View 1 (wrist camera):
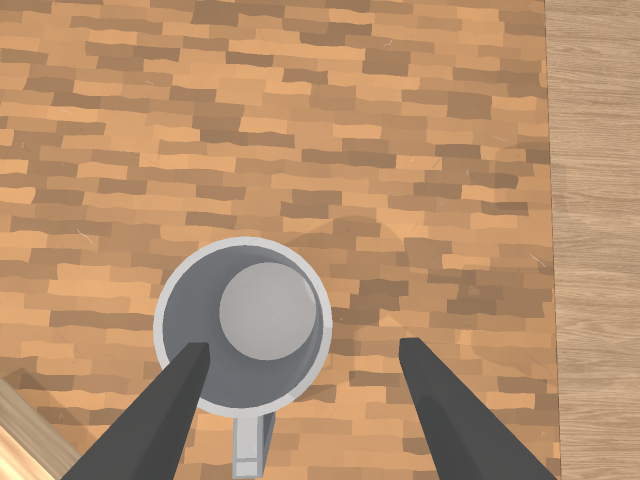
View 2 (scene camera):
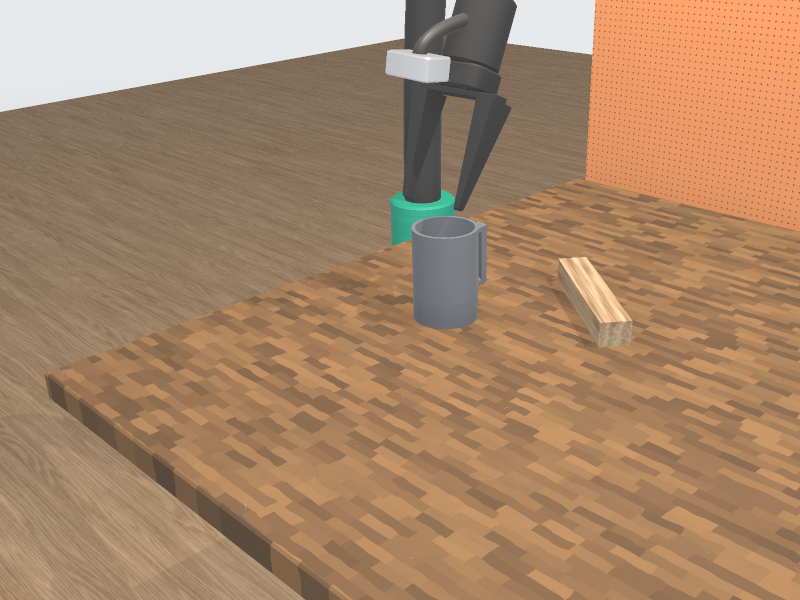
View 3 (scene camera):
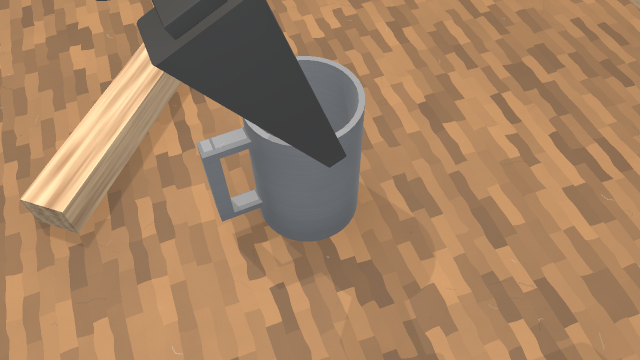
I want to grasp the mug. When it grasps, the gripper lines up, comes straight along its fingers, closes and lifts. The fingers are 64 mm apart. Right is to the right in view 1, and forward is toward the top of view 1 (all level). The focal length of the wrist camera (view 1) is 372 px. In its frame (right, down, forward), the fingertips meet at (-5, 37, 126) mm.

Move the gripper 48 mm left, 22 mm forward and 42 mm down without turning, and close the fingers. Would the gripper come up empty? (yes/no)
no

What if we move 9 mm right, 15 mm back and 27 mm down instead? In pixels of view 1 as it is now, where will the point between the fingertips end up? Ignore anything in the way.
(327, 376)

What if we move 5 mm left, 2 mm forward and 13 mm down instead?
(291, 338)
